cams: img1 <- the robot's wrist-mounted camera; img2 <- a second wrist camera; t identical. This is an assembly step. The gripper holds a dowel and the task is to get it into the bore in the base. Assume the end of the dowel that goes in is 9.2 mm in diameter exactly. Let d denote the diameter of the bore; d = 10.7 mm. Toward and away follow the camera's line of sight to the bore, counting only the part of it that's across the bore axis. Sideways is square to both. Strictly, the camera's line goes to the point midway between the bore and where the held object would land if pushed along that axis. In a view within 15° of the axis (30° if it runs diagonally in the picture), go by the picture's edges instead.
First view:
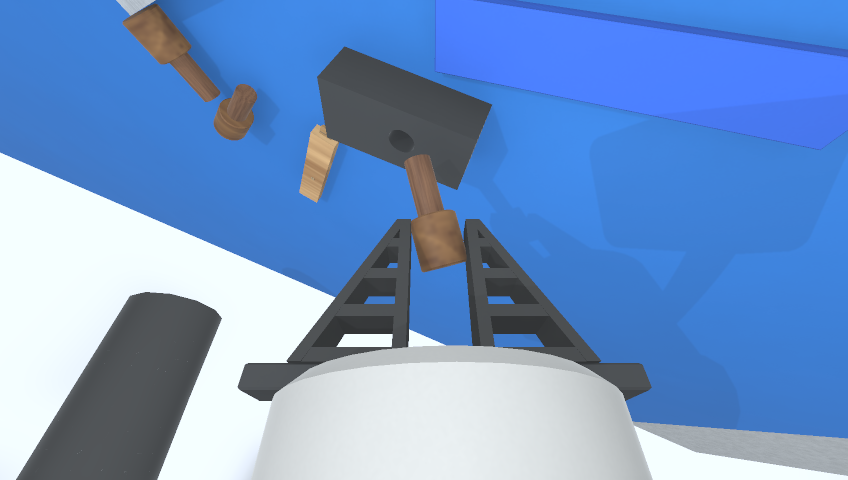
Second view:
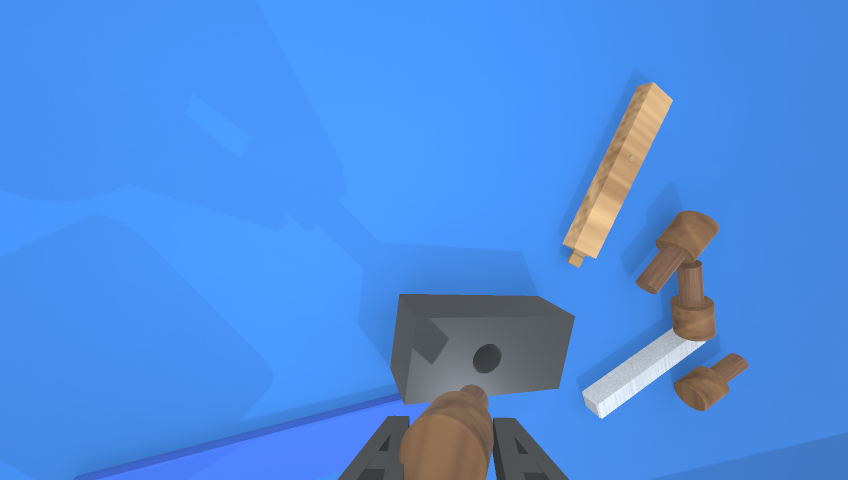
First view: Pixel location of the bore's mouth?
(401, 141)

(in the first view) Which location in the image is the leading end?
(417, 160)

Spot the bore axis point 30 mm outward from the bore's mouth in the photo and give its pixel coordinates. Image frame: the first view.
(366, 200)

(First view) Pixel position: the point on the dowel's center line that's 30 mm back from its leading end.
(439, 243)

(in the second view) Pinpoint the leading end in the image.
(472, 401)

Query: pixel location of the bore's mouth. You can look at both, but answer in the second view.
(487, 358)

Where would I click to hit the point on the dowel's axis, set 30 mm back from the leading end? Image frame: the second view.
(450, 445)

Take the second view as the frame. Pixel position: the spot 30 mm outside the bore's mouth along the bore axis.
(549, 425)

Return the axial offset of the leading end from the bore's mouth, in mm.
11.2 mm

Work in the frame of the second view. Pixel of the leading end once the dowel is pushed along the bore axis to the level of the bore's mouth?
(456, 378)

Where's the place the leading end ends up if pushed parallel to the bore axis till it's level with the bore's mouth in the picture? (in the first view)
(428, 139)

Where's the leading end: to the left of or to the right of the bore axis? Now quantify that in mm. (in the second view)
Left, 11.7 mm

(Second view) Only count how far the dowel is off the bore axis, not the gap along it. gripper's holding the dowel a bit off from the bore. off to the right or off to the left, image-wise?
to the left

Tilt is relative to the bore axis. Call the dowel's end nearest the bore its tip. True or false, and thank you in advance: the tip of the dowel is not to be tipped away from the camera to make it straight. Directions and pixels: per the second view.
True

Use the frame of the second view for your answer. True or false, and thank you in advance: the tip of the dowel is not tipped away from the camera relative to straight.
False

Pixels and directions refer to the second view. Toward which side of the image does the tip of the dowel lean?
Right

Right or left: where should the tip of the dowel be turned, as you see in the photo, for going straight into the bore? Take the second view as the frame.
left

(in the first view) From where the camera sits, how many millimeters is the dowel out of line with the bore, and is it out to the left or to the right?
8.2 mm, to the right

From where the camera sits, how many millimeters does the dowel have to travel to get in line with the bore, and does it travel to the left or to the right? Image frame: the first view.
8.2 mm, to the left
